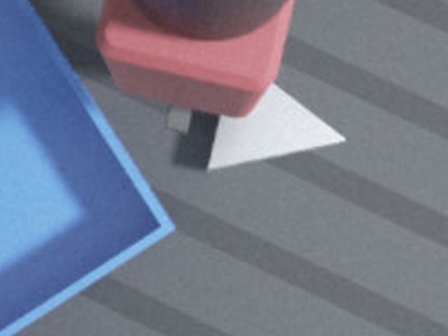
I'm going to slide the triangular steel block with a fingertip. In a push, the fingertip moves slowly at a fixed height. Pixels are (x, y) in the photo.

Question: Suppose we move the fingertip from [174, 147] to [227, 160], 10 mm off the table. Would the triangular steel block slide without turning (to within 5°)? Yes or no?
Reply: No
